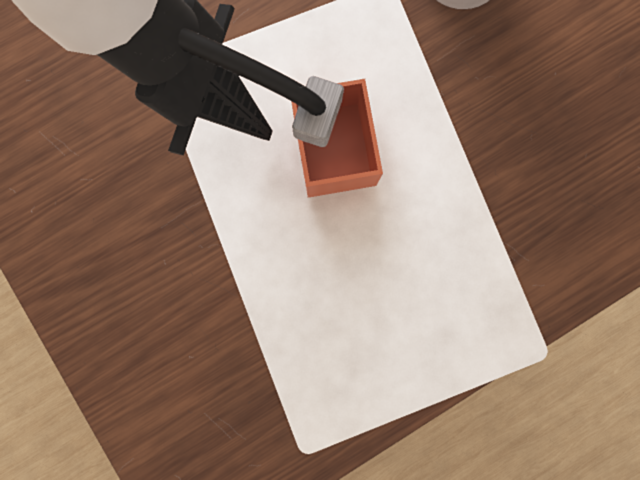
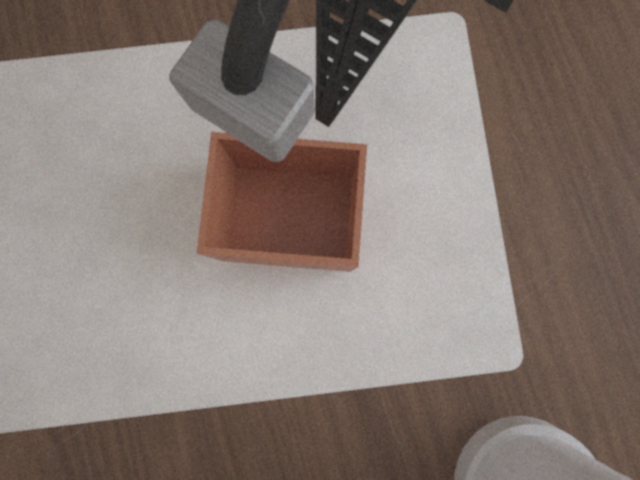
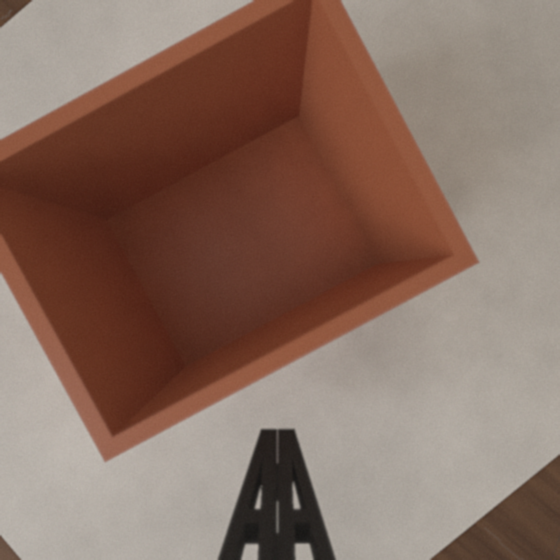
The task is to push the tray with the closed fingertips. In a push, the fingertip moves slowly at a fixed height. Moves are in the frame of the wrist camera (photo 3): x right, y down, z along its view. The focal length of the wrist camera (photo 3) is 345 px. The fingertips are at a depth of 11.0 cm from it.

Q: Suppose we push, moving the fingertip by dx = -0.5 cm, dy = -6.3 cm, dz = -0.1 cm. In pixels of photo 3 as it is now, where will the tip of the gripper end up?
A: [260, 239]

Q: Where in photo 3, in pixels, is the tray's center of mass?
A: [234, 235]

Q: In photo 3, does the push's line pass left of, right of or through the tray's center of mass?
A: Right of it

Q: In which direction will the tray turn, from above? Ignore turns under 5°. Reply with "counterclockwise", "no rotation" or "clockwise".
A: counterclockwise
